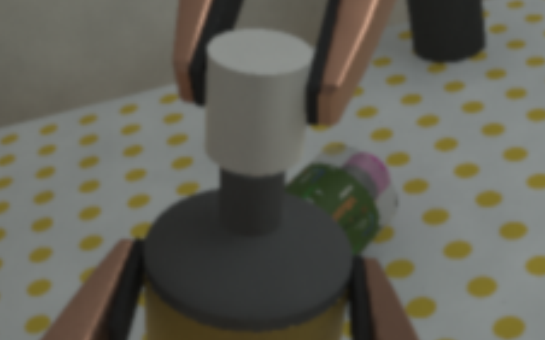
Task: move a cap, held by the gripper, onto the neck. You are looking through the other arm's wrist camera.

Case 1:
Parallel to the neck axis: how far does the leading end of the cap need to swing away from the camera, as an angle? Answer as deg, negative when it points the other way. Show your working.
If it were straight, the cap would be seen about 58° from end-on
It's seen about 58° from end-on
Its tail end leans 58 - 58 = 0°
Answer: 0

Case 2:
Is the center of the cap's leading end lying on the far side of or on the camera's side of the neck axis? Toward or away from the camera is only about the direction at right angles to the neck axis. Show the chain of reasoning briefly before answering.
Leading end at [253, 149], neck at [253, 160]
Gap along the axis ≈ 11.0 mm
Pushed straight on, it lands at [250, 207]
Its miss has a component of 46.6 px towards the camera
Scale that way ≈ 3.38 px/mm
Offset = 46.6 / 3.38 = 13.8 mm
Answer: Camera's side
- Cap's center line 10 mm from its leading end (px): [257, 91]
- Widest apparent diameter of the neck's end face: 67 px
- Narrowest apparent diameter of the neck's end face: 36 px
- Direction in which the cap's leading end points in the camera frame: [-0.07, 0.93, 0.36]
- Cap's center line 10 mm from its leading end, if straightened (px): [257, 91]
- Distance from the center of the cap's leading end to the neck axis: 13.8 mm
